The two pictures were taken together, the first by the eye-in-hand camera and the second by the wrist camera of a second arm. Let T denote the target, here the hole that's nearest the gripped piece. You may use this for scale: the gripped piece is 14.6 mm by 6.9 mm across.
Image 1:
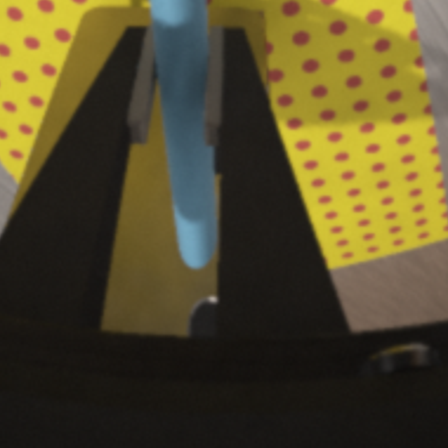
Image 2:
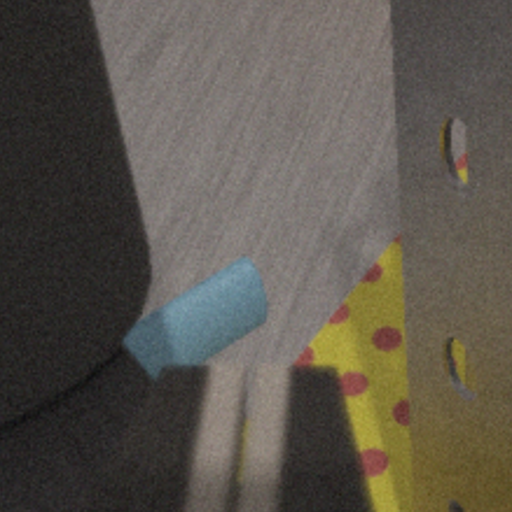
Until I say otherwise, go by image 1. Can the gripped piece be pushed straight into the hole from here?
Yes. It's lined up and straight, so push it straight in.

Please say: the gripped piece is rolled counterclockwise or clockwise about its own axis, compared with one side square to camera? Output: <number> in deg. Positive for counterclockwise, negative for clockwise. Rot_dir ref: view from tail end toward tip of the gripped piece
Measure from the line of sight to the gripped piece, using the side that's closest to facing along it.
-7

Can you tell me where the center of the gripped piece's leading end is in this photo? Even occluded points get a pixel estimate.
(198, 236)

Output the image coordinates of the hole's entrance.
(208, 328)

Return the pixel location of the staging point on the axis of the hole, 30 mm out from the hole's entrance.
(203, 267)

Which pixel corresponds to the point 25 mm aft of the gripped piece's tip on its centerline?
(189, 147)

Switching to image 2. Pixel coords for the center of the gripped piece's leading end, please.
(255, 289)

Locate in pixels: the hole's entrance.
(459, 158)

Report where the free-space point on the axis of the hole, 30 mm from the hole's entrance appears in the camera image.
(313, 249)

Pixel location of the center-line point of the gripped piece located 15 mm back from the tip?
(171, 342)

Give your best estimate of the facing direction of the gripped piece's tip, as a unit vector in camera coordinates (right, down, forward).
[0.78, -0.45, 0.44]

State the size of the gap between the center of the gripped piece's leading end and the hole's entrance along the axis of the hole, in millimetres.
41.3

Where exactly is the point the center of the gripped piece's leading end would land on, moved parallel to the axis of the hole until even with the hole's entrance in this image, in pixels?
(461, 159)

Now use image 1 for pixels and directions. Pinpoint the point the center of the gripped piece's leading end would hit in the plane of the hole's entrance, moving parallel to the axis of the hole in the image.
(206, 328)
